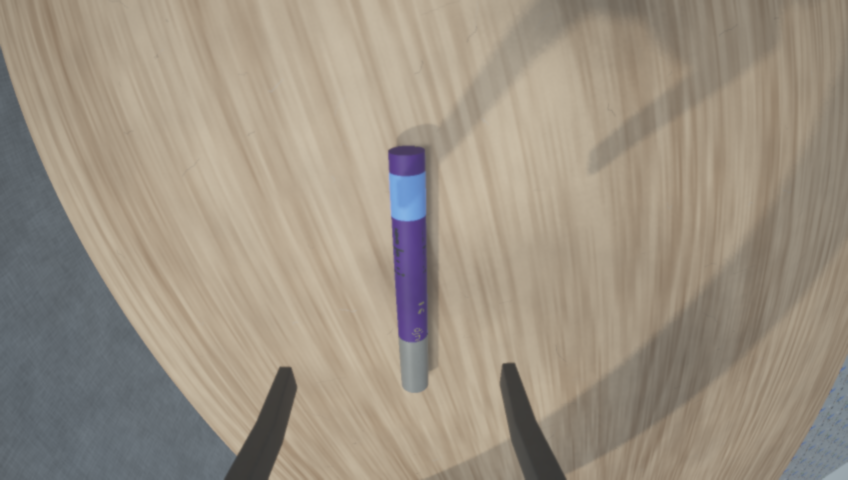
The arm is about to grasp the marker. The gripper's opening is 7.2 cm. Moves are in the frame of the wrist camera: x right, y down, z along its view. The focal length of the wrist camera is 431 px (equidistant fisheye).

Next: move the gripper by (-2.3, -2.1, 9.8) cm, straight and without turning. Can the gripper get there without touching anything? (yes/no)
no

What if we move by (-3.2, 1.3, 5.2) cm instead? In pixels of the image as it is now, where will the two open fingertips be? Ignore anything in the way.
(264, 366) and (411, 368)

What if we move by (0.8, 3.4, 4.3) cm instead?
(342, 418) and (497, 414)
